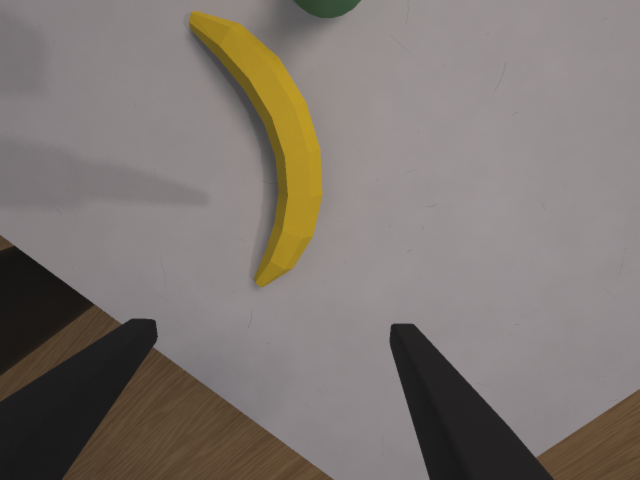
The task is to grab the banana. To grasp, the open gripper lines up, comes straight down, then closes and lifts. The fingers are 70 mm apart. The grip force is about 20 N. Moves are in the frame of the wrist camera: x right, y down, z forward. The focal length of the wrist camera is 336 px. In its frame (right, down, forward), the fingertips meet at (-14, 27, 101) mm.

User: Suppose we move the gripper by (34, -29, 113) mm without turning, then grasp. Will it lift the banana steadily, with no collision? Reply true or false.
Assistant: false

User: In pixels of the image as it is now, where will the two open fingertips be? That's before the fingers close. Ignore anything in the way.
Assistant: (296, 236) and (406, 238)

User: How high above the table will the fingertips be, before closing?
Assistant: 13 mm
